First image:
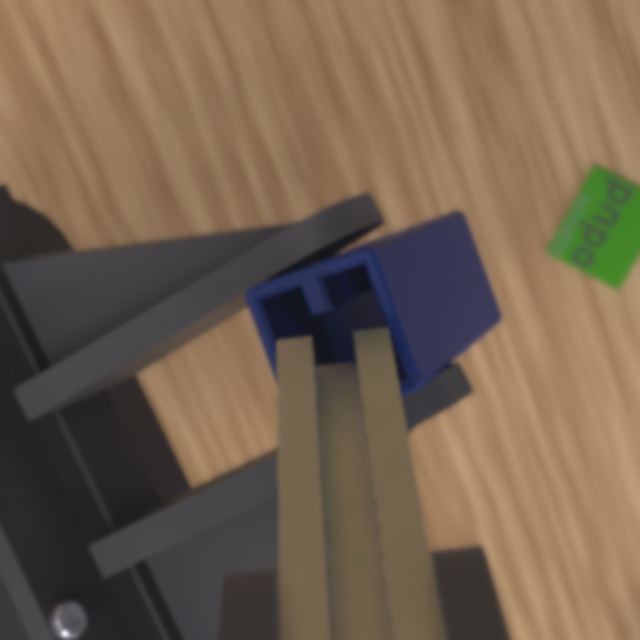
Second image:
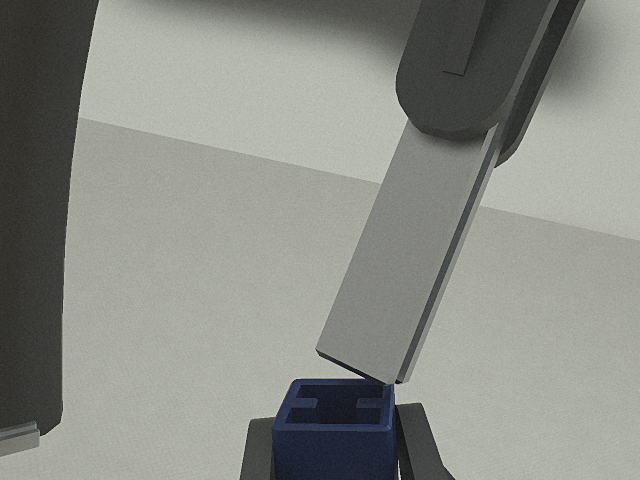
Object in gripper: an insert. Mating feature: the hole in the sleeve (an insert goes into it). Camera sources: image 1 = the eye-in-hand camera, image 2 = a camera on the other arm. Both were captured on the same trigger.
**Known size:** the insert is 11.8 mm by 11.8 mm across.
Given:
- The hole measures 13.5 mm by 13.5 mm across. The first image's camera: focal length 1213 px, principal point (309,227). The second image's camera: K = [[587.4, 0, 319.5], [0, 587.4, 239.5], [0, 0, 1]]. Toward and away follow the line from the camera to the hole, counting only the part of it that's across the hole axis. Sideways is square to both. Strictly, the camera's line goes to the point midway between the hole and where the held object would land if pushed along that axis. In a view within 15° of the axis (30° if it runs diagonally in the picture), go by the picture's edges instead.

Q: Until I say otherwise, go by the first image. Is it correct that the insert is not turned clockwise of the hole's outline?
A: No
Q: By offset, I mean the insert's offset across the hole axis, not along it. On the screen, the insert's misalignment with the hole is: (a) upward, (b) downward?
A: (b) downward
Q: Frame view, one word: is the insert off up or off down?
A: down
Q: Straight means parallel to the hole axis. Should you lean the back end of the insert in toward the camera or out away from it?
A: away
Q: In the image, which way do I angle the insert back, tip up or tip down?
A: Tip down
